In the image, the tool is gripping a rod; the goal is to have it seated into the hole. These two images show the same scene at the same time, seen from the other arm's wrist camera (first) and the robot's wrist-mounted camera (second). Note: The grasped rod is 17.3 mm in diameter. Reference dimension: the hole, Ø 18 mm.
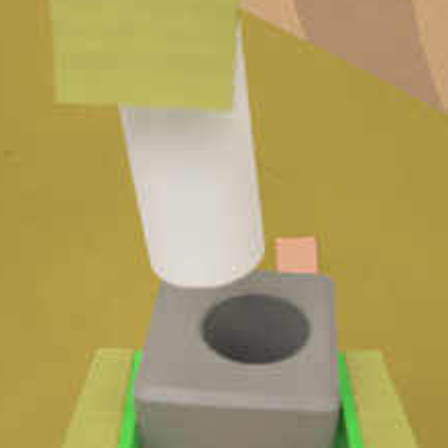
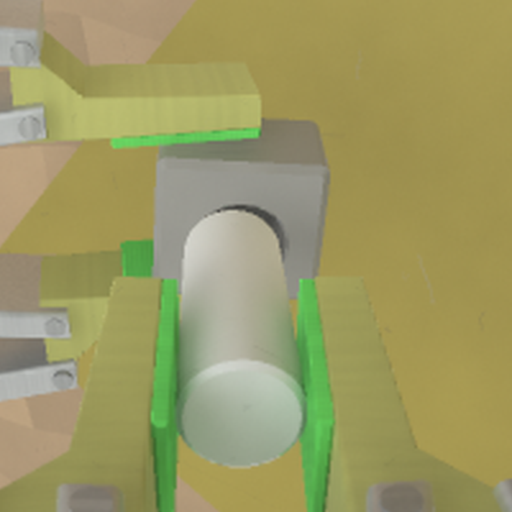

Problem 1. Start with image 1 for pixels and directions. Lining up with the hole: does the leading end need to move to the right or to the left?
Right
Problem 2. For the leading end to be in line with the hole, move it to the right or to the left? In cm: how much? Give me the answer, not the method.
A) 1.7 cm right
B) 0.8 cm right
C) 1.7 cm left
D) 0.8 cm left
B
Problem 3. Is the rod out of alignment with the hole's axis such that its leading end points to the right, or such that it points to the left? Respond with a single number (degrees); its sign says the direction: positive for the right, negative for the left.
7
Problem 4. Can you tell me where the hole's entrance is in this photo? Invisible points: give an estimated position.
(255, 324)
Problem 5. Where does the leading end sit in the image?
(208, 257)
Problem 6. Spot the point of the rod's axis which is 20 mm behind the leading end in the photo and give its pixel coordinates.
(189, 138)
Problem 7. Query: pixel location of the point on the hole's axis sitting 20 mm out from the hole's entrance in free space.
(258, 223)
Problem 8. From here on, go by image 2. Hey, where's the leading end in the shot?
(231, 252)
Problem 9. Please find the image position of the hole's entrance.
(240, 245)
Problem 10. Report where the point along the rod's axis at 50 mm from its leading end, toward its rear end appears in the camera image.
(241, 405)
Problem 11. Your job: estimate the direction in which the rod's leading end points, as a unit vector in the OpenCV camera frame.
[-0.03, -0.20, 0.98]
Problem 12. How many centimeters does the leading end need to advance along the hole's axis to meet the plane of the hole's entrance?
1.5 cm
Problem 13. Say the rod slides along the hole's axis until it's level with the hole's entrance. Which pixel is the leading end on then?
(230, 212)
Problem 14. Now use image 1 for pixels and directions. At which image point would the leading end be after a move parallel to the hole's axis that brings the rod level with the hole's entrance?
(209, 331)
